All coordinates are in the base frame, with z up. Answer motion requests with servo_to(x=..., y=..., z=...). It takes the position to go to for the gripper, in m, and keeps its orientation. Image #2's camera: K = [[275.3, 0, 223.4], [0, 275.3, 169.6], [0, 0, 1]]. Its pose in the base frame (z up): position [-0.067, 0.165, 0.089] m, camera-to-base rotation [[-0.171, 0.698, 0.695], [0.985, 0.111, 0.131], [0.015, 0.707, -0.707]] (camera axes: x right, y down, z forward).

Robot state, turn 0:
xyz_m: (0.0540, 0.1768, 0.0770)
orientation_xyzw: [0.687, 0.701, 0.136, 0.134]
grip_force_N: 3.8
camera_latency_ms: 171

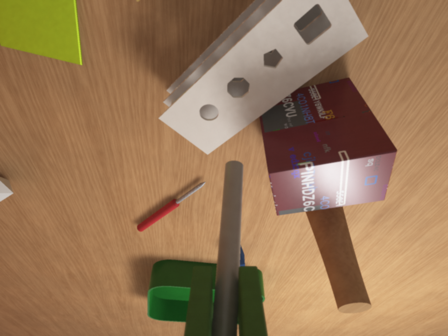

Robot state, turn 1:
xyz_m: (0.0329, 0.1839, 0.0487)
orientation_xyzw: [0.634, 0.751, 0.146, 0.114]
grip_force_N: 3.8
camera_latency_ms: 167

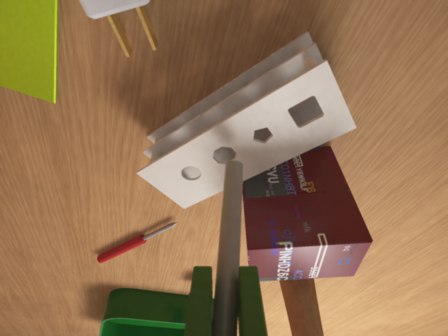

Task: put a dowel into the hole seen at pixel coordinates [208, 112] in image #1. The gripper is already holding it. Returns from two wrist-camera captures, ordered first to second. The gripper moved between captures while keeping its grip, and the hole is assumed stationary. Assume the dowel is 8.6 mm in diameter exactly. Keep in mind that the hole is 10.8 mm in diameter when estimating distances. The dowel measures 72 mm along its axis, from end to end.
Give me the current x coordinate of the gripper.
0.0329

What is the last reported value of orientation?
[0.634, 0.751, 0.146, 0.114]
